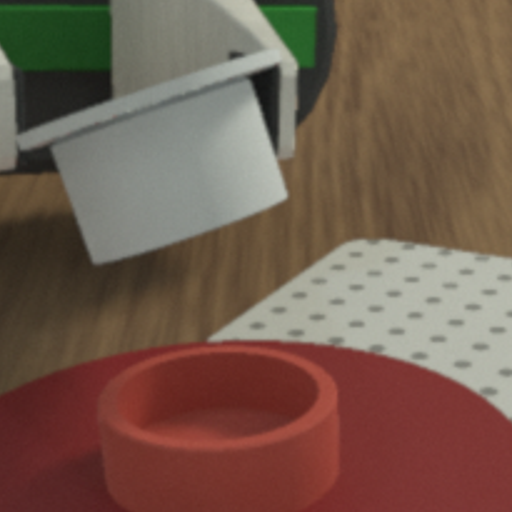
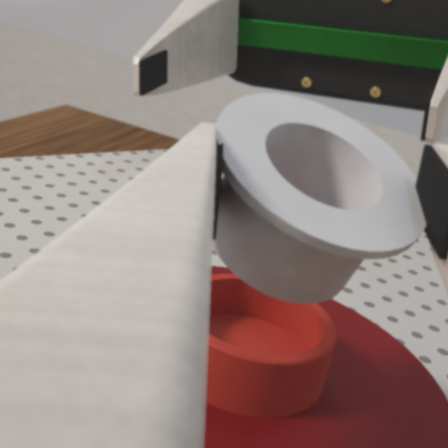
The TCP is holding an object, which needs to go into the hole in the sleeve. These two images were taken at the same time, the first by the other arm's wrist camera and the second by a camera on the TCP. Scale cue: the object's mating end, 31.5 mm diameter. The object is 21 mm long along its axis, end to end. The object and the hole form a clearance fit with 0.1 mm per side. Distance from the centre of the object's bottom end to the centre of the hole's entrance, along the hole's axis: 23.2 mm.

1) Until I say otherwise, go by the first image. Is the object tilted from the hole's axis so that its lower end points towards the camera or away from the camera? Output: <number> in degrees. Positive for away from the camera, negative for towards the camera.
-15
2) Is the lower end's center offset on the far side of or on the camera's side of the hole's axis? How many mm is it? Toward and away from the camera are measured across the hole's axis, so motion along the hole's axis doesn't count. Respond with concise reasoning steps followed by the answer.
The first image: lower end at (190, 229), hole at (217, 393)
The second image: lower end at (278, 240), hole at (256, 313)
Let g be the gap along the axis, d the offset away from the first image's camera, and s the offset to the right in the first image
s ≈ -2.4 mm
In the first image it looks 25.5 mm out along the axis: 0.9 g + 0.43 d = 25.5
In the second image it looks 15.0 mm out along the axis: 0.87 g - 0.48 d + 0.07 s = 15.0
Solving: g = 23.3 mm, d = 10.6 mm
So: far side, 10.6 mm
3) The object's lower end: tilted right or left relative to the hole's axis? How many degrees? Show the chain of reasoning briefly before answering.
Lower end at (190, 229)
20 mm back along its center line: (145, 100)
If it were straight, that would be at (181, 98)
The difference has a component of 35.9 px left
At about 6.75 px/mm, that's 35.9 / 6.75 = 5.3 mm
Its top leans asin(5.3 / 20) = 15° that way, so its lower end points right
So: right, 15°
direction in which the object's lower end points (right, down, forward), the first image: [0.31, 0.91, 0.27]
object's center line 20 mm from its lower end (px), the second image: (322, 167)
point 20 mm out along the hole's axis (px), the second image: (275, 233)
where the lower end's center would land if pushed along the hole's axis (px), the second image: (255, 339)
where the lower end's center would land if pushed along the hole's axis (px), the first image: (200, 366)
